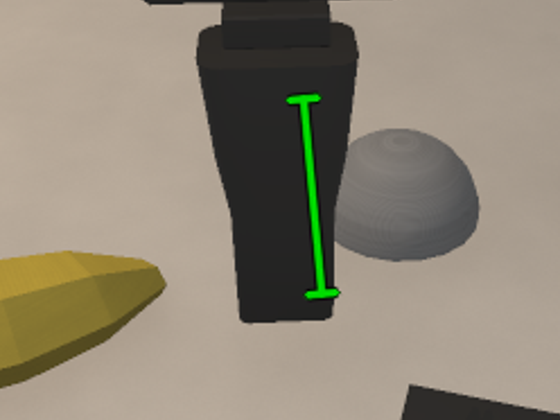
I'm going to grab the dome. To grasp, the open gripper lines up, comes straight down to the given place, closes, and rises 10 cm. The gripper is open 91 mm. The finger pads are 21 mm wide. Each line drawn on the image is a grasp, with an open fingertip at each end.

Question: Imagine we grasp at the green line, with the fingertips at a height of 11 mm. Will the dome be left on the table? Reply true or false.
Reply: true
